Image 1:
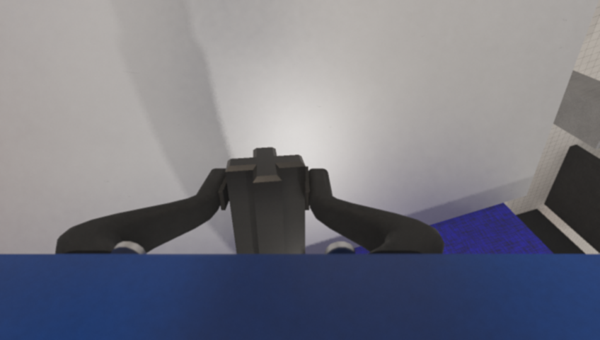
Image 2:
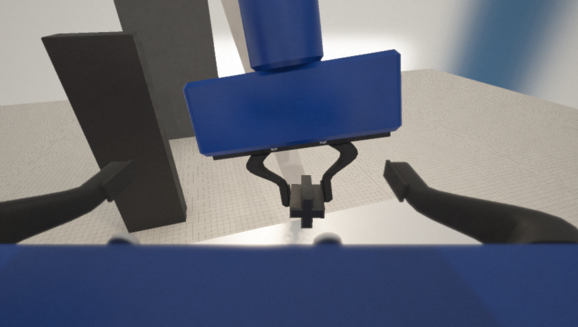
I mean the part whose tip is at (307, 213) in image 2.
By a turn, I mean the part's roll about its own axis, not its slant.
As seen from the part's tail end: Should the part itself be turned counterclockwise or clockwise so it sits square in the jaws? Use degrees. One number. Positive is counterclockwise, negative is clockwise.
-9
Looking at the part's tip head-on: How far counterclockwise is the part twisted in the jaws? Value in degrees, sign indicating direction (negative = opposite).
-9
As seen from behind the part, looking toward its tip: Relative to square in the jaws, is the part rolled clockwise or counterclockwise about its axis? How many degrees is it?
9° counterclockwise
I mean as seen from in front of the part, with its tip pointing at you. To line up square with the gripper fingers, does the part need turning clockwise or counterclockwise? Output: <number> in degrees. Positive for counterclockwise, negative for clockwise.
+9
